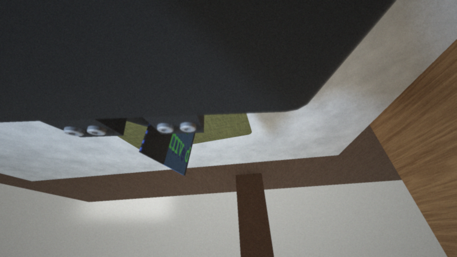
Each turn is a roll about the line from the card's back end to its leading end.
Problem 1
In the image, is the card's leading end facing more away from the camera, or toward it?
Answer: away
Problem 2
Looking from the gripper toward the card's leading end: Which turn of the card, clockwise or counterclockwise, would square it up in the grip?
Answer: counterclockwise
